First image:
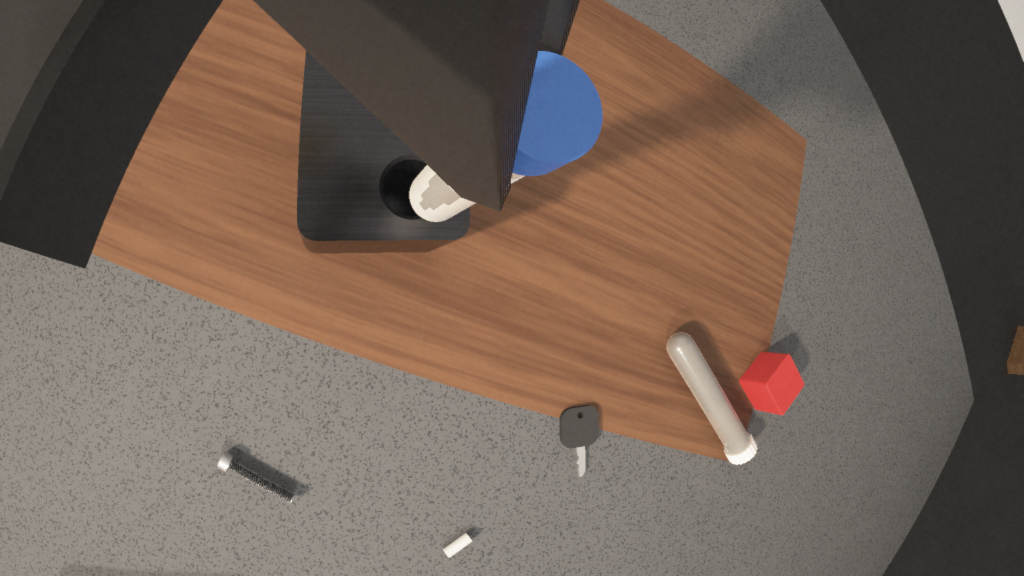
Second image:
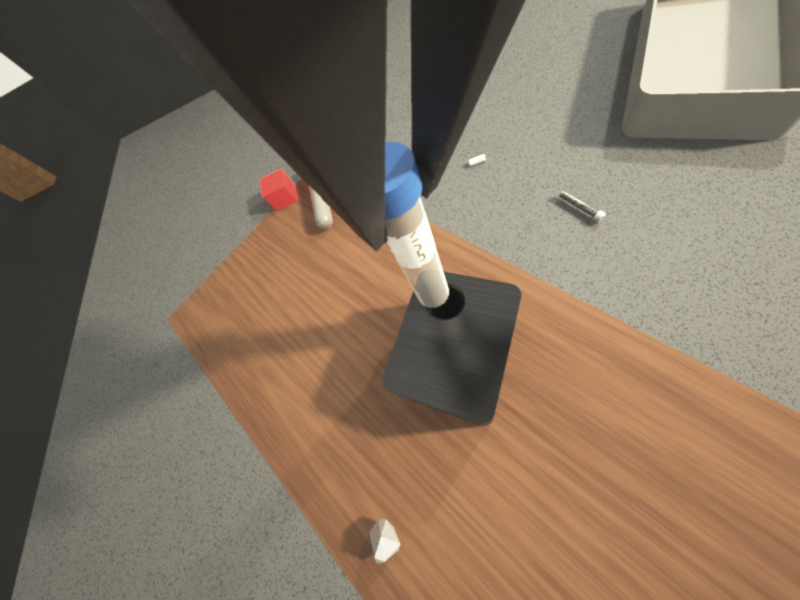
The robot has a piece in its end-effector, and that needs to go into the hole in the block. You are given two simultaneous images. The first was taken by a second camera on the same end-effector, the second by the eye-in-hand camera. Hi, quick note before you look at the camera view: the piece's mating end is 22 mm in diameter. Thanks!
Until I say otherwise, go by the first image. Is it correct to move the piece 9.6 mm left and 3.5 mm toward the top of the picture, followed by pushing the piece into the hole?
Yes. It's already straight, so go ahead.

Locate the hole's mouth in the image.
(412, 186)

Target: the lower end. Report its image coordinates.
(435, 195)

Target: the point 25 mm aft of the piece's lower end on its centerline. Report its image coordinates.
(449, 183)

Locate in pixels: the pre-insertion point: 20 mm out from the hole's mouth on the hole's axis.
(421, 175)

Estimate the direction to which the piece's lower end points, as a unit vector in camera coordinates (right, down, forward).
[-0.36, 0.02, 0.93]

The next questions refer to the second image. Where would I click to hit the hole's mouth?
(444, 301)

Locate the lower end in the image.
(433, 293)

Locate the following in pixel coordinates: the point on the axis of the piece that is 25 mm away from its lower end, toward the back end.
(426, 277)

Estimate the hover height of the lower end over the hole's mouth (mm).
0.3

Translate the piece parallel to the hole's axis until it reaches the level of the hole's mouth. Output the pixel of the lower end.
(433, 293)

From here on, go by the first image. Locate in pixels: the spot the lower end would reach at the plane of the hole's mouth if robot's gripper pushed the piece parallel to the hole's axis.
(435, 196)

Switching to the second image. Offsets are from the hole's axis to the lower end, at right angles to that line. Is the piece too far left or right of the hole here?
left

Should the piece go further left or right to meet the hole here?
right
